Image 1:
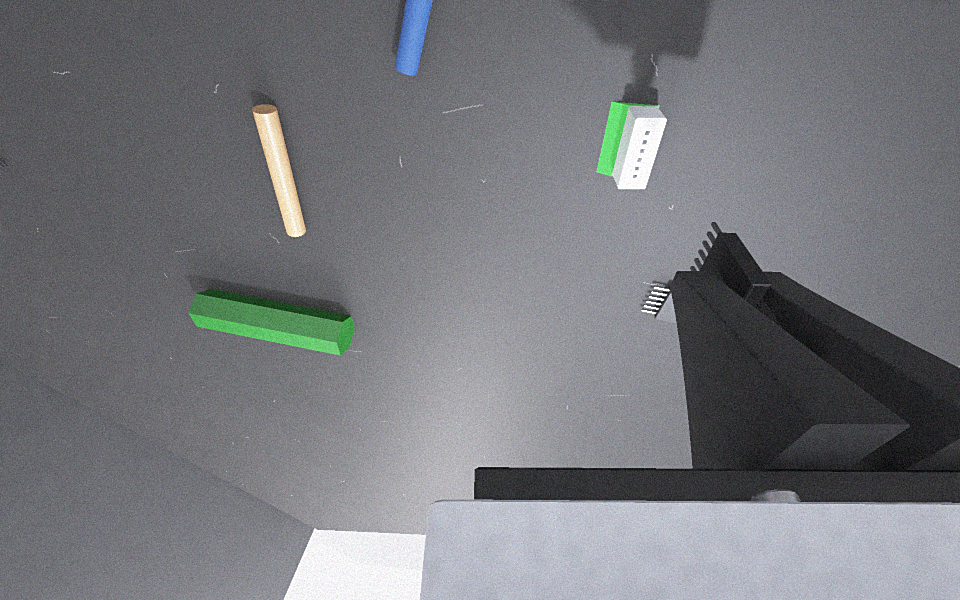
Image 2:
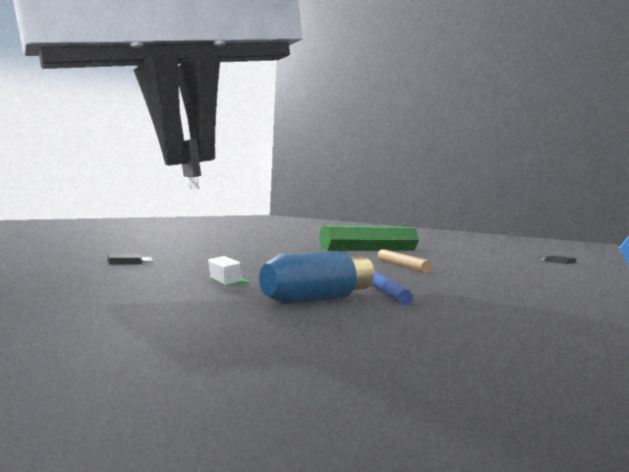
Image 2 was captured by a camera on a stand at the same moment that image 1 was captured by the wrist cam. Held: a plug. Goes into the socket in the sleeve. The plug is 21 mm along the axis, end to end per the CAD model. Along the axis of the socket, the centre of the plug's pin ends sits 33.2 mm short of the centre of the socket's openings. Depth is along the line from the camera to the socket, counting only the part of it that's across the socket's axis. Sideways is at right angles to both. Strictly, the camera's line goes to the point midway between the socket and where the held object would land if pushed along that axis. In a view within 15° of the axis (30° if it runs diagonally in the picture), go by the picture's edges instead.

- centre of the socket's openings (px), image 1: [640, 155]
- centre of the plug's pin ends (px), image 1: [702, 246]
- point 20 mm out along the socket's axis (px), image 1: [662, 194]
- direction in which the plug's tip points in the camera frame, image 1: [0.00, -0.71, 0.70]
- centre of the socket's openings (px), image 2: [223, 261]
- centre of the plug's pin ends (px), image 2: [194, 189]
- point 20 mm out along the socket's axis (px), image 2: [217, 217]
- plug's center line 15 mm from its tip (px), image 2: [189, 154]
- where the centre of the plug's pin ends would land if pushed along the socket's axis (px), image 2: [205, 262]
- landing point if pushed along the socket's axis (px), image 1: [659, 173]

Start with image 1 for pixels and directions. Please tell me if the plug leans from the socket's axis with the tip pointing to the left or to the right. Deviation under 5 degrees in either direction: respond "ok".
ok

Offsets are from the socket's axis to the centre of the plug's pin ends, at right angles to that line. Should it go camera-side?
Yes.

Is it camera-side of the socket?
No.
